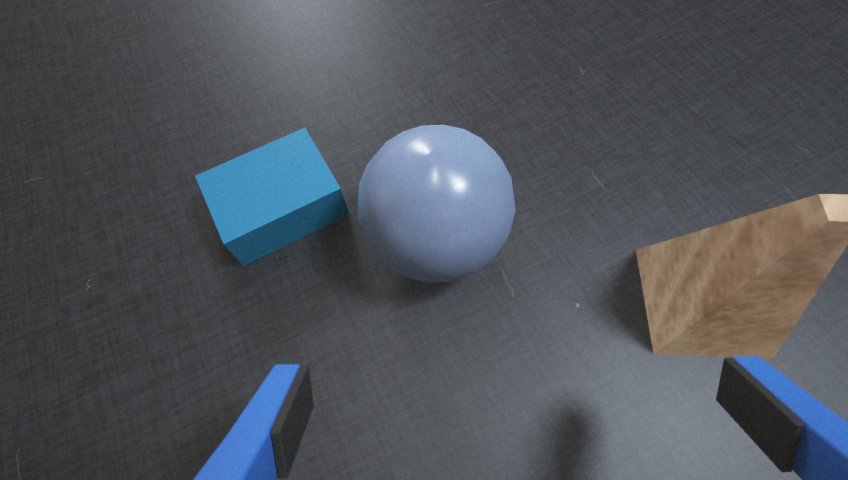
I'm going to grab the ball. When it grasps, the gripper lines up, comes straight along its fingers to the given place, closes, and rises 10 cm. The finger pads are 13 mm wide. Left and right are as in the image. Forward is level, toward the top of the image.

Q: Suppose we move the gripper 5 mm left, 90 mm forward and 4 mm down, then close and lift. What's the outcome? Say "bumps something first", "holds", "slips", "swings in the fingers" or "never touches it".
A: slips

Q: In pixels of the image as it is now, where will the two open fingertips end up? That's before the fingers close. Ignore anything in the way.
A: (327, 122) and (623, 114)

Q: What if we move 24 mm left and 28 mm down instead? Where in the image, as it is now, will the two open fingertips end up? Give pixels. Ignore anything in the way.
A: (257, 401) and (591, 395)
